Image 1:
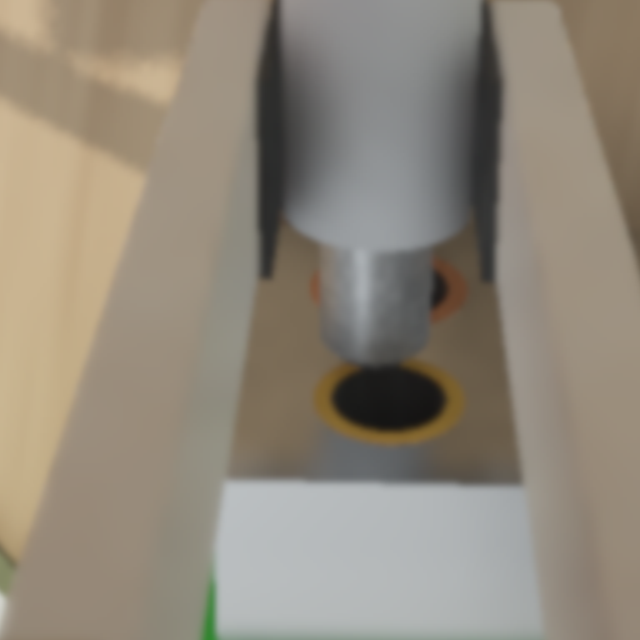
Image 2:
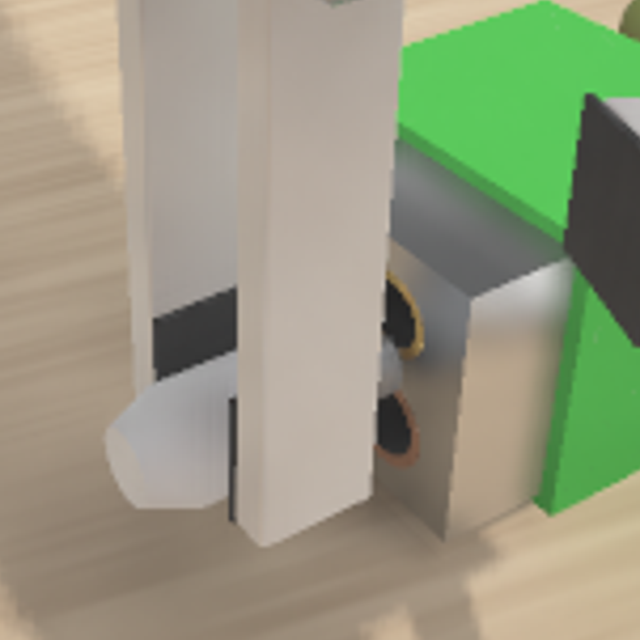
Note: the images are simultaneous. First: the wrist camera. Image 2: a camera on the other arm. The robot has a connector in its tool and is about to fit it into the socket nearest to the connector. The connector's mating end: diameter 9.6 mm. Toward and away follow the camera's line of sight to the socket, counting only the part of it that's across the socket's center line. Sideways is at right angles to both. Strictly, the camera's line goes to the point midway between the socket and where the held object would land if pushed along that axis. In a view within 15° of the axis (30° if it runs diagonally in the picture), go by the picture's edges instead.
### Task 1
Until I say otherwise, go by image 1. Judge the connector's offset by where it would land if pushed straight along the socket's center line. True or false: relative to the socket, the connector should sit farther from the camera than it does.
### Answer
False

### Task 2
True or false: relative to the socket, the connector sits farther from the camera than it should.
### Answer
True

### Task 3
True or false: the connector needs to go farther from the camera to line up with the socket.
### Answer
False

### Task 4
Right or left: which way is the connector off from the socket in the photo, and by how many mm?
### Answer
Left, 1 mm
